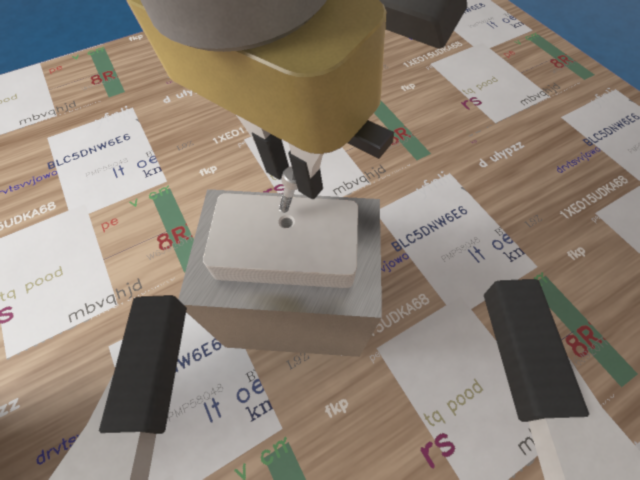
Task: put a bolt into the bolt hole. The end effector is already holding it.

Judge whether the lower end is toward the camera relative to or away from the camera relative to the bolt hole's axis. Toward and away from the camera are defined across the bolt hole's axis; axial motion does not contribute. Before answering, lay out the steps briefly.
Lower end at (283, 208), bolt hole at (286, 221)
Gap along the axis ≈ 6.6 mm
Pushed straight in, it lands at (284, 214)
Its miss has a component of 7.1 px away from the camera
Scale that way ≈ 1.42 px/mm
Offset = 7.1 / 1.42 = 5.0 mm
Final answer: away

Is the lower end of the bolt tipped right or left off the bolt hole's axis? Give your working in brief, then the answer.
Lower end at (283, 208)
20 mm back along its center line: (290, 187)
If it were straight, that would be at (280, 188)
The difference has a component of 9.6 px right
At about 1.86 px/mm, that's 9.6 / 1.86 = 5.2 mm
Its top leans asin(5.2 / 20) = 15° that way, so its lower end points left
Final answer: left
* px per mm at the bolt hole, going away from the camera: 1.4
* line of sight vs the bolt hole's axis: 31 degrees
